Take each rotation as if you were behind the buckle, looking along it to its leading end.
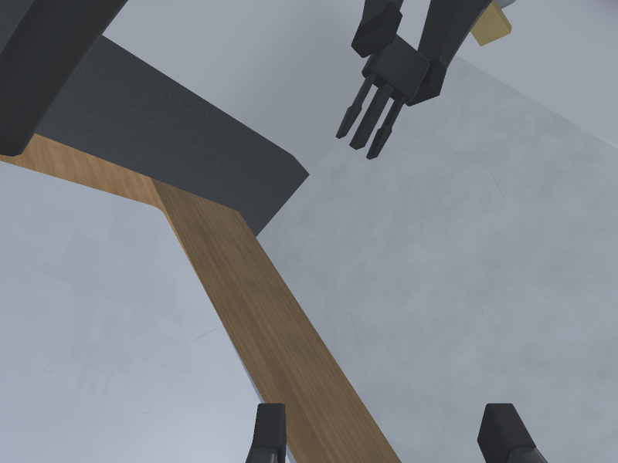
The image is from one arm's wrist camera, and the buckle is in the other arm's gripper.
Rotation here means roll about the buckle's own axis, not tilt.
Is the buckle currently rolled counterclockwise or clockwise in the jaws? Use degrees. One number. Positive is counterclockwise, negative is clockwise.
-13
